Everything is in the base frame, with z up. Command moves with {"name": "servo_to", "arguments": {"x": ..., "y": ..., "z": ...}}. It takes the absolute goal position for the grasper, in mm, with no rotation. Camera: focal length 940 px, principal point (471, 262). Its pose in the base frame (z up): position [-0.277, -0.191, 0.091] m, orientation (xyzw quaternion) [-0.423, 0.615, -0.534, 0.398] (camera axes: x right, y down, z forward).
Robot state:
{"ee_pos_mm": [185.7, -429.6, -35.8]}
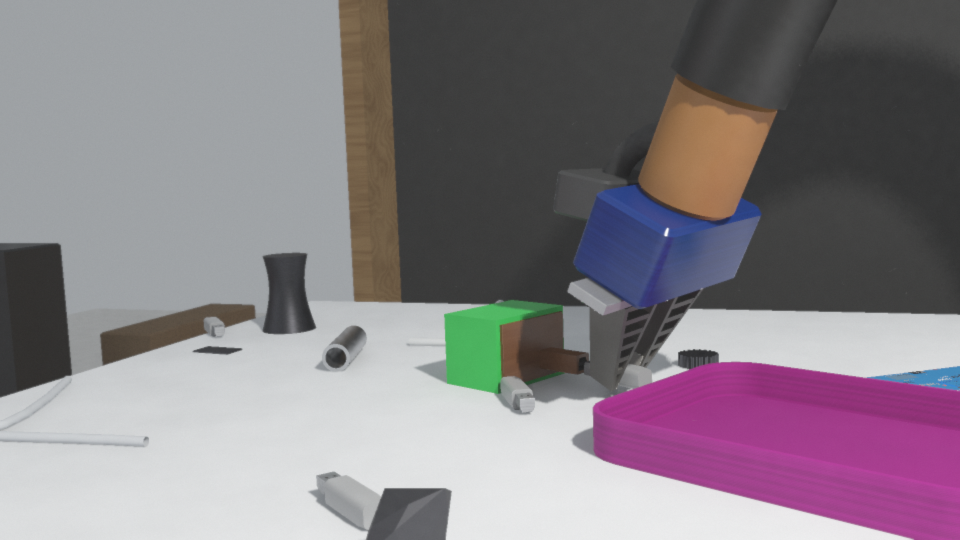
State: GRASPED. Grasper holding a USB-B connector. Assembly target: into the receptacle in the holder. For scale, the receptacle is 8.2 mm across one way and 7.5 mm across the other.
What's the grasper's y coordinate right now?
-429.6 mm
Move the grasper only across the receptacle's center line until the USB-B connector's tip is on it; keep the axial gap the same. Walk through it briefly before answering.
Now at [185.7, -429.6, -35.8]
Move by [-1.1, 2.2, 2.2]
x: 185.7 - 1.1 = 184.6
y: -429.6 + 2.2 = -427.4
z: -35.8 + 2.2 = -33.6
So: {"name": "servo_to", "arguments": {"x": 184.6, "y": -427.4, "z": -33.6}}
